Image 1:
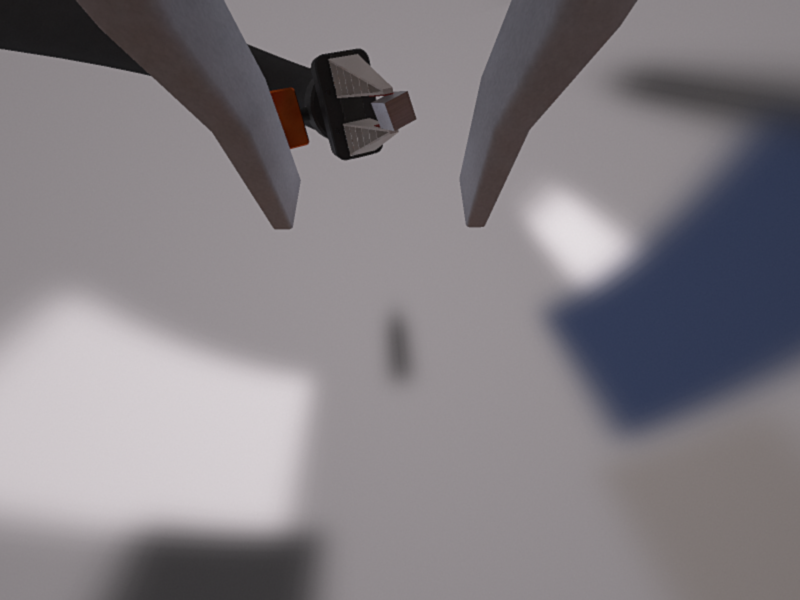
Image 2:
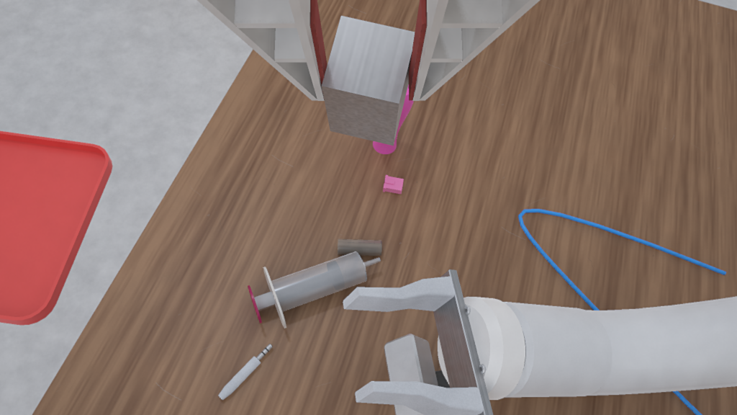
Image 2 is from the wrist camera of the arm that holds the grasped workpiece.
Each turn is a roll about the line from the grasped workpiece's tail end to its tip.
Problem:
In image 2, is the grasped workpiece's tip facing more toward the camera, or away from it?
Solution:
Away
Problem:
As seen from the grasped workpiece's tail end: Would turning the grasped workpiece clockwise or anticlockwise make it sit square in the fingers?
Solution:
Anticlockwise
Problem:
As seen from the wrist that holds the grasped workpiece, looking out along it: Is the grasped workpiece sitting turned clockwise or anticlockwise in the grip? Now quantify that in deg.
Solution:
14° clockwise
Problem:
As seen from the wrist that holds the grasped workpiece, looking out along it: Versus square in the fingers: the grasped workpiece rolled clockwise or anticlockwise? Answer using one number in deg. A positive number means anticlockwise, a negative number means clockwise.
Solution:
-14
